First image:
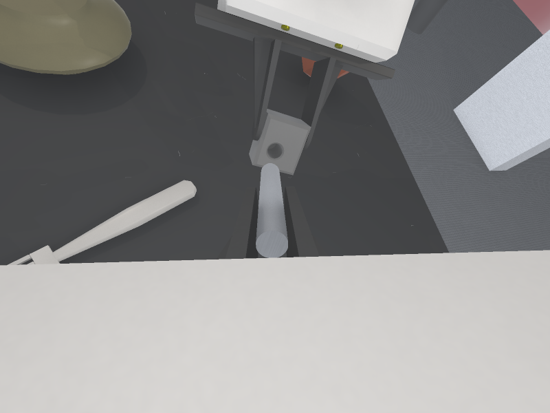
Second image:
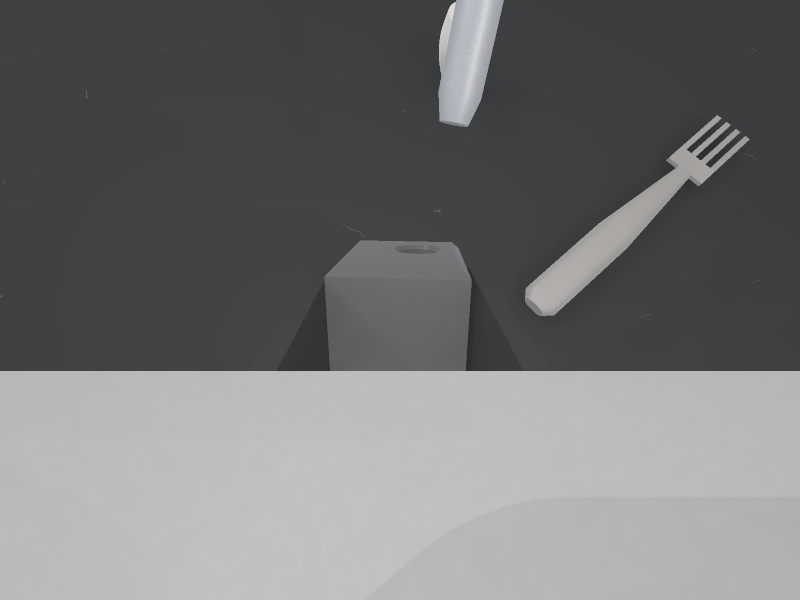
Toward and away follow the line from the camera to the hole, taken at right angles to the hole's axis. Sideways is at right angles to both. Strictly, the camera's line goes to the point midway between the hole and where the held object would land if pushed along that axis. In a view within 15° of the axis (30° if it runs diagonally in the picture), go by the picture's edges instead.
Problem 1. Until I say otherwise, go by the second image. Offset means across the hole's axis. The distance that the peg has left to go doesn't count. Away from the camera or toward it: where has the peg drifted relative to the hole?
Away from it

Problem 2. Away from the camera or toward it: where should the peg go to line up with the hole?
Toward it

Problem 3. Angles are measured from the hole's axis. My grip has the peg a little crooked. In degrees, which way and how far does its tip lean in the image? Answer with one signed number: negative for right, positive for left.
10°

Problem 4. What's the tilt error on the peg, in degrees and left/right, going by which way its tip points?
10° left

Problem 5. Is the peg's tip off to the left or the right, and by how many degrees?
The left, 10°

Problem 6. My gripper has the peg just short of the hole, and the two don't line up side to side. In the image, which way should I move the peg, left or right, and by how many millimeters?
Left, 8.1 mm

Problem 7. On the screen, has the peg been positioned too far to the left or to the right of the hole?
It has been positioned too far to the right.
